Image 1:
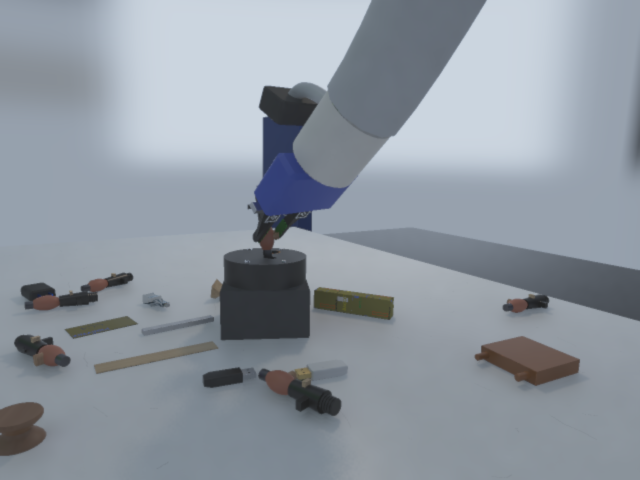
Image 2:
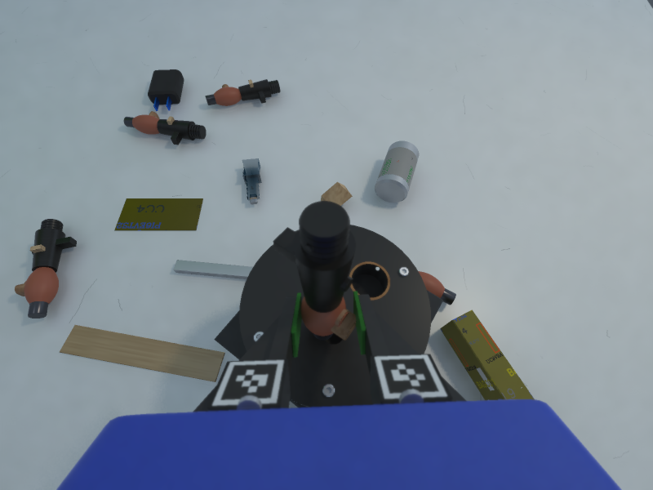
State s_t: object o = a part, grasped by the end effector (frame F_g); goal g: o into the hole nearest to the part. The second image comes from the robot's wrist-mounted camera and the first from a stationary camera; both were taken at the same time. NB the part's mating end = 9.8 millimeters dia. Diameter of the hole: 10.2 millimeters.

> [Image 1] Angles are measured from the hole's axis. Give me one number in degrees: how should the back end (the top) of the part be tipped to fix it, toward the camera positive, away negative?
+5°
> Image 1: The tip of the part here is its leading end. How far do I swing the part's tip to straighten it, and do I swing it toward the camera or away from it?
5°, away from the camera
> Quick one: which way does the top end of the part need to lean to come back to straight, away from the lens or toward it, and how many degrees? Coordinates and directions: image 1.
Toward the lens, 5°
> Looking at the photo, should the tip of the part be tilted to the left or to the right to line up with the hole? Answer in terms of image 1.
To the left.
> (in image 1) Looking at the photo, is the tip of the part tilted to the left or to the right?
To the right.
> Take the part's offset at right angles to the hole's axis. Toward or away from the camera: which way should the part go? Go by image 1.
Away from the camera
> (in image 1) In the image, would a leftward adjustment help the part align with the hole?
No
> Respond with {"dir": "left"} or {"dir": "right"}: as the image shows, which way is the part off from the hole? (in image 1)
{"dir": "left"}
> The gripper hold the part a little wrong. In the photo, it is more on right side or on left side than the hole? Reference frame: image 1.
Left side
